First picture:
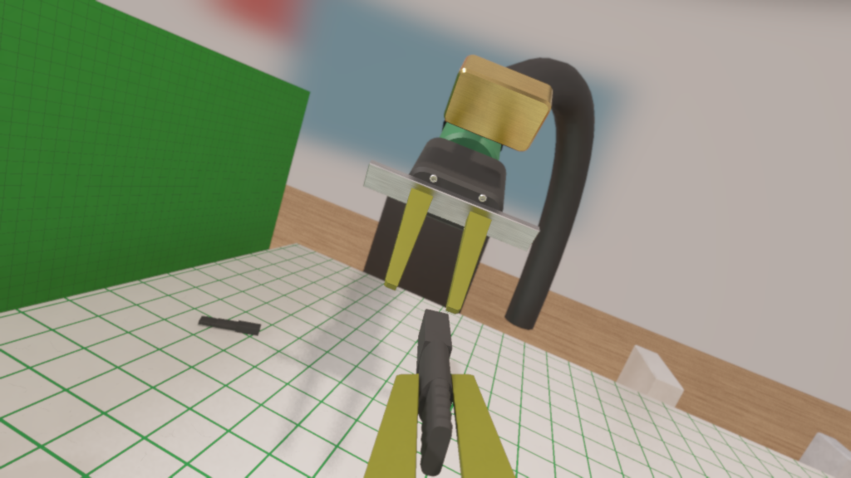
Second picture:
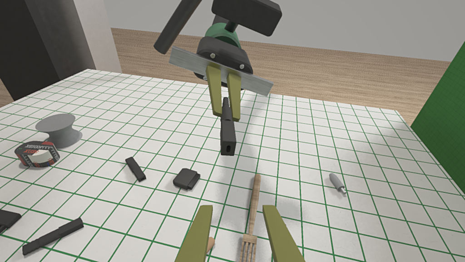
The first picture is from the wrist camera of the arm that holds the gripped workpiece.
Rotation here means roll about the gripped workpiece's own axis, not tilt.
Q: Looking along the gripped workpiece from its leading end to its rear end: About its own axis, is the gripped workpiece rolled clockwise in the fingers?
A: no
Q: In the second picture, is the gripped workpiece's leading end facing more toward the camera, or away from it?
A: toward
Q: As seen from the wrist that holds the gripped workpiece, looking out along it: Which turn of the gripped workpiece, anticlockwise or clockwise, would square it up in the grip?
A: anticlockwise
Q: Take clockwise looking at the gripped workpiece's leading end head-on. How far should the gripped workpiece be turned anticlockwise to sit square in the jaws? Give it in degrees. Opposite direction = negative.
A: -13.7
